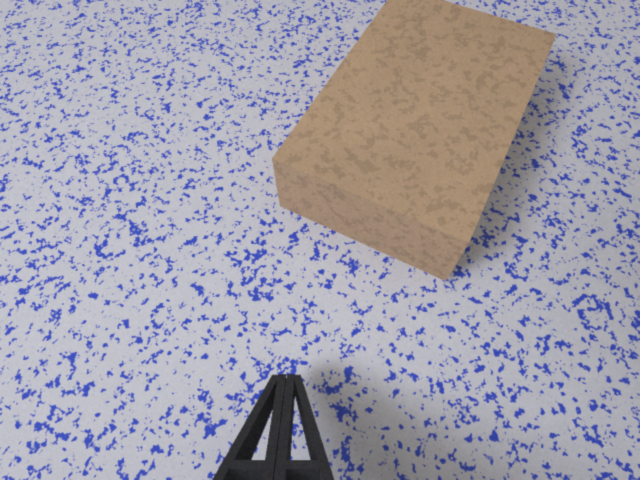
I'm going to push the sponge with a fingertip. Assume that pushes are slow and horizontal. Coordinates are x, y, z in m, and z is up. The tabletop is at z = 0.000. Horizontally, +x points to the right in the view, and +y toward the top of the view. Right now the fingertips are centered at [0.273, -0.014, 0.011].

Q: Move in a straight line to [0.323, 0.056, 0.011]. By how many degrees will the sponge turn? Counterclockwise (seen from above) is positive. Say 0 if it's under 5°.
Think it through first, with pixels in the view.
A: The push goes from [286, 382] to [442, 165].
In the view, it goes mostly up.
The center of mass is at [419, 119]. Projected to the push's height, it's at [418, 123].
The push's line passes right of the center of mass.
Pushing up, right of the center of mass, turns it counterclockwise.
Answer: 16
